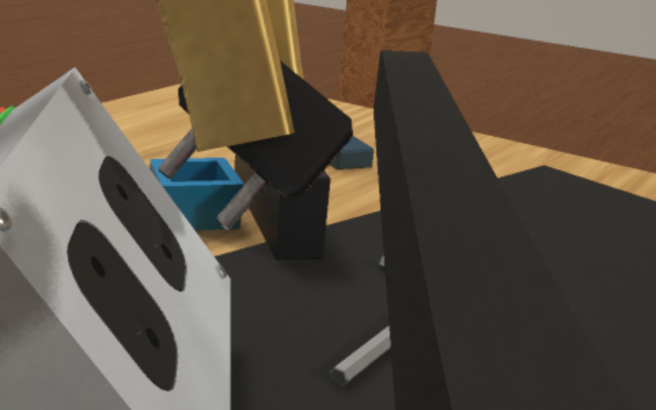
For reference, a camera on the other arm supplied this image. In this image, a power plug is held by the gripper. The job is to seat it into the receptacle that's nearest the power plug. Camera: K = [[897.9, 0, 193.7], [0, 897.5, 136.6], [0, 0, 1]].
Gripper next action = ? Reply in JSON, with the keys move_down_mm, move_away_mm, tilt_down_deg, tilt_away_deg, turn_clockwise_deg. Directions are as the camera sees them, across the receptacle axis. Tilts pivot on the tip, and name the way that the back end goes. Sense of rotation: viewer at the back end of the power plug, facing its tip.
{"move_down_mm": -1.5, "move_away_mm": -0.4, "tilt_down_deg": 17, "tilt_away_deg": -11, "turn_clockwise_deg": -21}
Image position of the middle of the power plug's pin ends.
(192, 199)
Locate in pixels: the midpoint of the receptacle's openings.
(144, 222)
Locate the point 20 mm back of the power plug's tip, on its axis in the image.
(245, 137)
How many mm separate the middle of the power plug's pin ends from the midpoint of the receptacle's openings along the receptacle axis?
13 mm
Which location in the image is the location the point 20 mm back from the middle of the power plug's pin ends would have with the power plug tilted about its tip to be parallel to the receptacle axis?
(261, 156)
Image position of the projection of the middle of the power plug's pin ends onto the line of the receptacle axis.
(188, 194)
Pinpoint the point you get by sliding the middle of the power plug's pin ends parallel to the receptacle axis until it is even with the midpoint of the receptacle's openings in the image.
(148, 227)
